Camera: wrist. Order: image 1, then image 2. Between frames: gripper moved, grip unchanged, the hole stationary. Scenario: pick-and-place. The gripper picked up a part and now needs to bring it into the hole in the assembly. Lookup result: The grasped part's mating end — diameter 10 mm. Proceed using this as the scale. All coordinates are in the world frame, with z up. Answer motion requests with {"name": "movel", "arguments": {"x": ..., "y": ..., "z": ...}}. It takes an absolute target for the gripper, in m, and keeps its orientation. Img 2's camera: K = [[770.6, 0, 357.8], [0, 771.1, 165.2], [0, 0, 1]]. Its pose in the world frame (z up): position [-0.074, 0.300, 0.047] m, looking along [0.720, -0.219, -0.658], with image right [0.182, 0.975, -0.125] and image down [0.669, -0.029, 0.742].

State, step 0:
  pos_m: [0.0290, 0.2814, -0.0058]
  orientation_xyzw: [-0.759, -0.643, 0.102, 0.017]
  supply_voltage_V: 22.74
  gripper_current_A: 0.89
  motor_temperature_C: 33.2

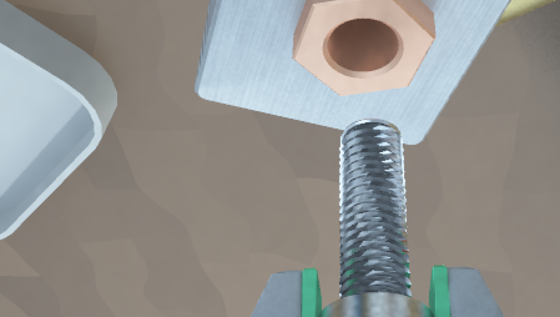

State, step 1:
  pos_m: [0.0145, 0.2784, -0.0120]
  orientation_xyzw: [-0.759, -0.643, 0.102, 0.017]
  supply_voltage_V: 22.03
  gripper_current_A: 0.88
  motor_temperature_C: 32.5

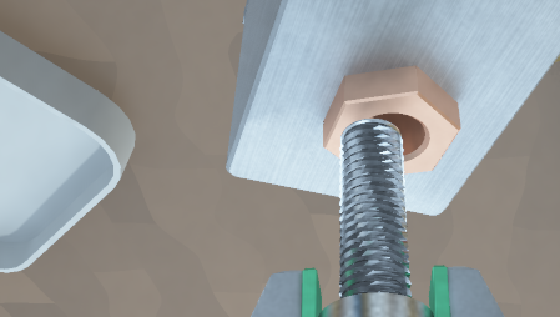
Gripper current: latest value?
0.88 A
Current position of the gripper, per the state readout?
[0.0145, 0.2784, -0.0120]
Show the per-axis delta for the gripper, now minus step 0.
[-0.0145, -0.0030, -0.0062]
